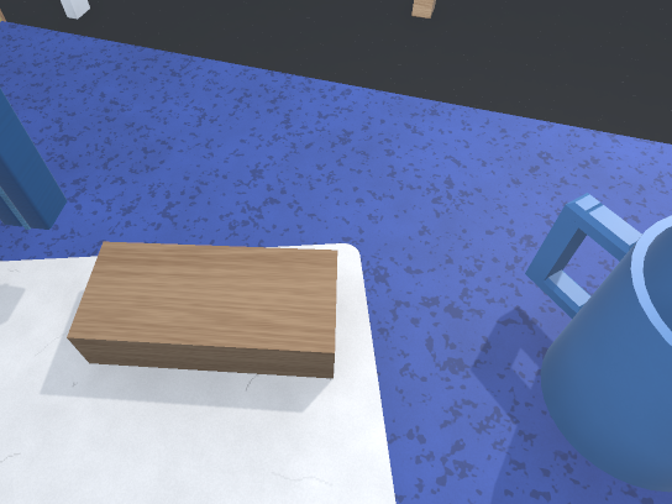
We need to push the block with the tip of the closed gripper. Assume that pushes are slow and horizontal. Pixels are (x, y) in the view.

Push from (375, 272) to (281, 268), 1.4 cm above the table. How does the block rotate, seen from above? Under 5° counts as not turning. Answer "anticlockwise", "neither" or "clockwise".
anticlockwise
